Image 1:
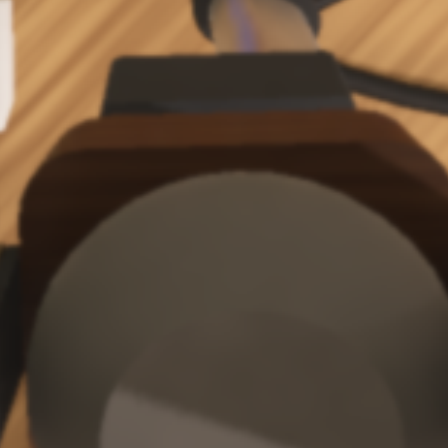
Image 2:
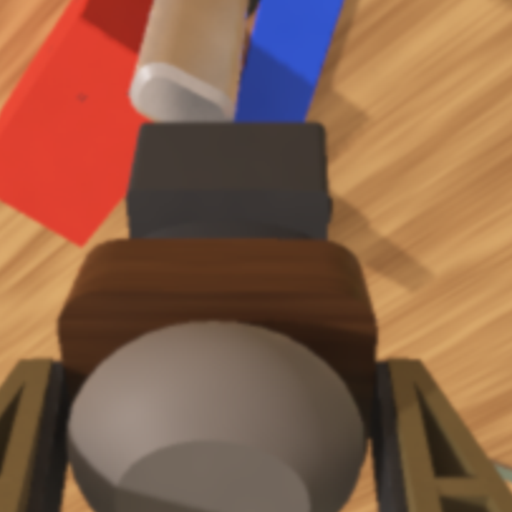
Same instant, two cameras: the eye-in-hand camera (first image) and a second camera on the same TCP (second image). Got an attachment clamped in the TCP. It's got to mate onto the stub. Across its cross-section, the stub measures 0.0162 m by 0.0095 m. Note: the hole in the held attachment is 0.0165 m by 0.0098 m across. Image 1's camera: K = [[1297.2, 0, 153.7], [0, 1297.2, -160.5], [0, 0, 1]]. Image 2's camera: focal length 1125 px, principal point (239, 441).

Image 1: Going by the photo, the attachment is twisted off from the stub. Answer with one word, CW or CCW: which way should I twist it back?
CW
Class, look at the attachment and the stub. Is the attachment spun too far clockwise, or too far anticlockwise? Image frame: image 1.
anticlockwise
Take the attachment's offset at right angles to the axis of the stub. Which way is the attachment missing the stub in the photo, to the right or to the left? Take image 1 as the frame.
It's missing it to the left.
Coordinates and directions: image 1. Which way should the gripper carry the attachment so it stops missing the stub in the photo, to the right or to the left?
It should carry it to the right.
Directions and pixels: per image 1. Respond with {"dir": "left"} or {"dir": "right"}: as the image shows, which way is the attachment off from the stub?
{"dir": "left"}
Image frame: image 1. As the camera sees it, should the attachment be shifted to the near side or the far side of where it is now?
the far side
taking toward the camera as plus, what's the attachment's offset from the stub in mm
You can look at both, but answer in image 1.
+4.5 mm
